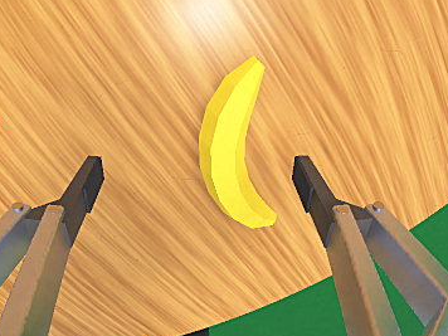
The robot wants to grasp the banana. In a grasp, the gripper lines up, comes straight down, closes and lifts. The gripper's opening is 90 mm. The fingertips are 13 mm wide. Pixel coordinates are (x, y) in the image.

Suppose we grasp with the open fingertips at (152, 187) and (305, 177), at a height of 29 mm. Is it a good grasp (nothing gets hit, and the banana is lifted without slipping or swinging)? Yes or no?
No
